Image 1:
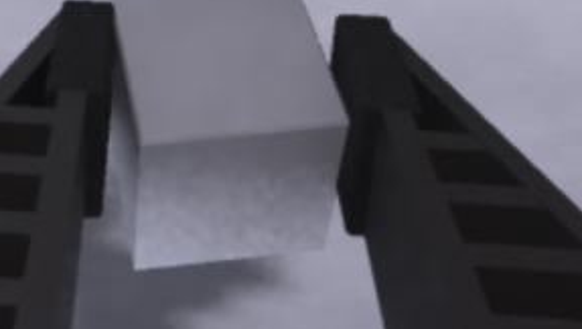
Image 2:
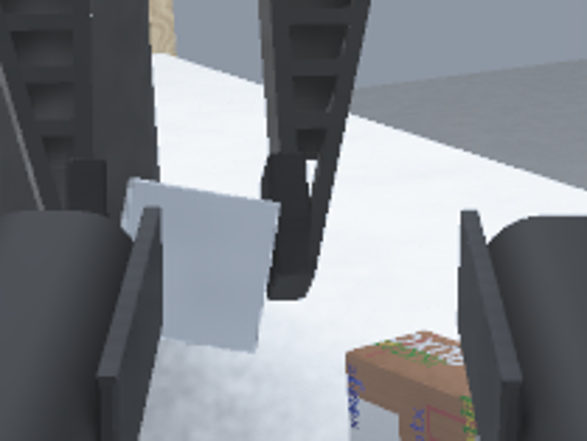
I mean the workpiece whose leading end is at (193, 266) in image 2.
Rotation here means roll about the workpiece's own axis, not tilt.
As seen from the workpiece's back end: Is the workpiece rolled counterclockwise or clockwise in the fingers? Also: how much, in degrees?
12° counterclockwise

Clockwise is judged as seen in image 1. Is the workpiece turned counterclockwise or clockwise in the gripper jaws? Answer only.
counterclockwise

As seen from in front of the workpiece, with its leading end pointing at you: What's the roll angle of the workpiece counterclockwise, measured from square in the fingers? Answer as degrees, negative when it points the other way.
-12
